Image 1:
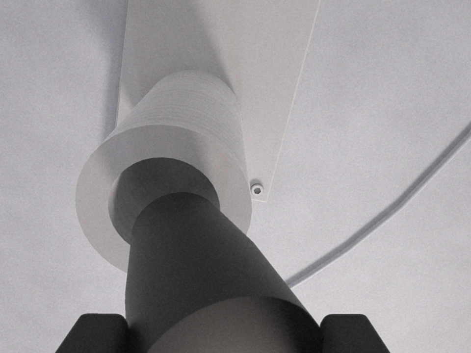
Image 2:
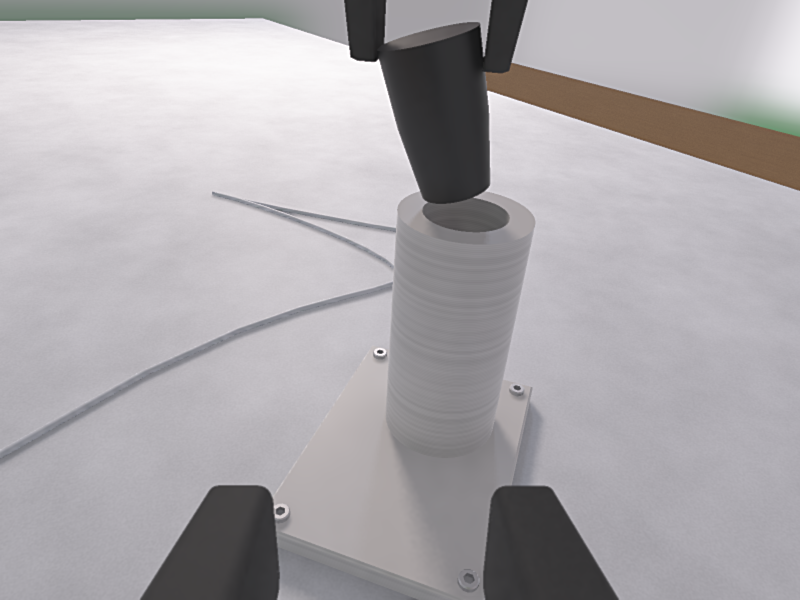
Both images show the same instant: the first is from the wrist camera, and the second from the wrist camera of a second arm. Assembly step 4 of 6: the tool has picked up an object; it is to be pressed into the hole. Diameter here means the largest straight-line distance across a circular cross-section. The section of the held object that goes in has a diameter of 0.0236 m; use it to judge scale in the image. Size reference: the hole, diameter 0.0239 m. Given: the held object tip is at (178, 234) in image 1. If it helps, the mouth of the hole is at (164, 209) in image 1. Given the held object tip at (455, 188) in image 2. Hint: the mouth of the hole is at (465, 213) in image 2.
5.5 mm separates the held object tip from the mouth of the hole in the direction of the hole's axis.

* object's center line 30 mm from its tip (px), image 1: (216, 334)
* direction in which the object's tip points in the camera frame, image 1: [-0.30, -0.35, 0.89]
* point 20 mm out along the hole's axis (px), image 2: (475, 139)
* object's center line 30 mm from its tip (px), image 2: (434, 74)
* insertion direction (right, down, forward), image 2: [-0.06, 0.84, 0.54]
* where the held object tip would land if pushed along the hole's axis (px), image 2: (453, 207)
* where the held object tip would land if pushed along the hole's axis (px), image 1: (181, 221)

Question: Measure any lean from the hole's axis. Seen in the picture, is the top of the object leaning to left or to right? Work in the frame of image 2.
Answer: left

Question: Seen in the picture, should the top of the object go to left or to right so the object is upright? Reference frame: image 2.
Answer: right

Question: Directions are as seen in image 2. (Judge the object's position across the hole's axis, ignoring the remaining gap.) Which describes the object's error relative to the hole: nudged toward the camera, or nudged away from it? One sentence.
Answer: It's nudged away from the camera.

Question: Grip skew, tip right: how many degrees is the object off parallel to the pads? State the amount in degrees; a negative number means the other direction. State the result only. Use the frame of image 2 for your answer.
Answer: +16

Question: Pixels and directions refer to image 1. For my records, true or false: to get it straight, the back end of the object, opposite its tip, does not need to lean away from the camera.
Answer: False

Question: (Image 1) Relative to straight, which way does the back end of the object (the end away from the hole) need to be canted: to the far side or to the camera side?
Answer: Far side

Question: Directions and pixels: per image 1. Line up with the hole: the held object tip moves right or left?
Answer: left

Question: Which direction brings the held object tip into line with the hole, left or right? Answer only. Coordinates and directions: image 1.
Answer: left
